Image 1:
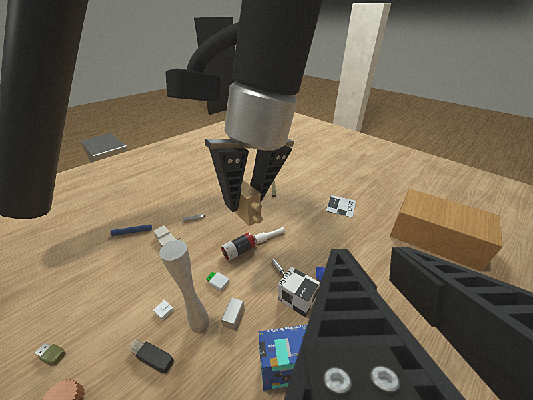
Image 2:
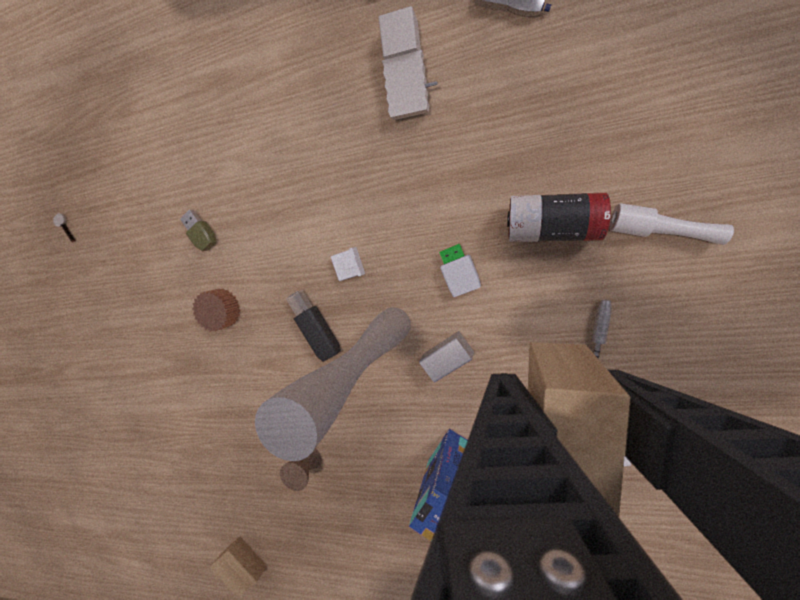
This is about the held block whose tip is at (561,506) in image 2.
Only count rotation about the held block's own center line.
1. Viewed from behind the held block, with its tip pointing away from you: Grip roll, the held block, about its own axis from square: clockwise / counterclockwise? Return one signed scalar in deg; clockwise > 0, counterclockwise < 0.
14
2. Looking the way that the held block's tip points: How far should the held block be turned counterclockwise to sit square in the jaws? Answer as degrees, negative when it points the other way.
14
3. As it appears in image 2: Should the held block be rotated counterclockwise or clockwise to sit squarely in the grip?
Counterclockwise
